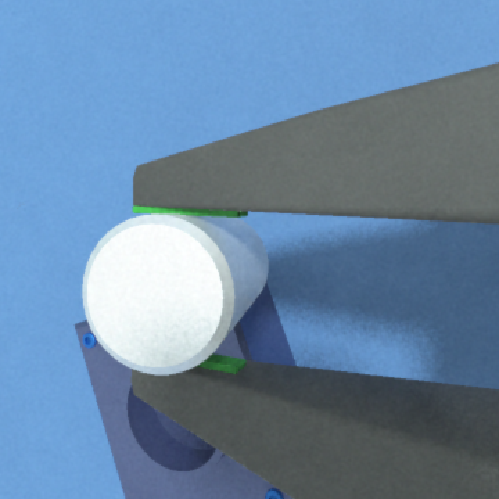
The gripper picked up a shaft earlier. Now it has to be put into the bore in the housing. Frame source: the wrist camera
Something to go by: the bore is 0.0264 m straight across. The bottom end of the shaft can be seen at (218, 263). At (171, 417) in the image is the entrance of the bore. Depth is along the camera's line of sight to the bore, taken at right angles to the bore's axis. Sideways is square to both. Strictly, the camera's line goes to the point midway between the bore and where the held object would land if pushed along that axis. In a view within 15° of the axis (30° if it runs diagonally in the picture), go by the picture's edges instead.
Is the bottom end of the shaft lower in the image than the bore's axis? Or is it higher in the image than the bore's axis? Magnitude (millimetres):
higher, 25.4 mm

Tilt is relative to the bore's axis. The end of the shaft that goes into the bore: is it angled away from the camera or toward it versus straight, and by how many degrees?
Away from the camera, 12°

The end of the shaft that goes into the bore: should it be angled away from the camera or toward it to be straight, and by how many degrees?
Toward the camera, 12°

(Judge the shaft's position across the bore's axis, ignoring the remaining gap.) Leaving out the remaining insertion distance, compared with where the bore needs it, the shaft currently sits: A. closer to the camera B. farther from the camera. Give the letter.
A

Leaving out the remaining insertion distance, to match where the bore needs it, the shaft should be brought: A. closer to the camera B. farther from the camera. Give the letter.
B

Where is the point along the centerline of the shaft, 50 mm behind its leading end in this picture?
(154, 294)

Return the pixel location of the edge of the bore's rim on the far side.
(134, 436)

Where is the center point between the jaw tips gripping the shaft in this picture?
(137, 278)

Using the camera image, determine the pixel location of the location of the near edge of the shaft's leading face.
(255, 240)

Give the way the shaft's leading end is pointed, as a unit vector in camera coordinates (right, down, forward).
[0.27, 0.04, 0.96]

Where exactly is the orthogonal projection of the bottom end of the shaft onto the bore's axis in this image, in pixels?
(166, 420)
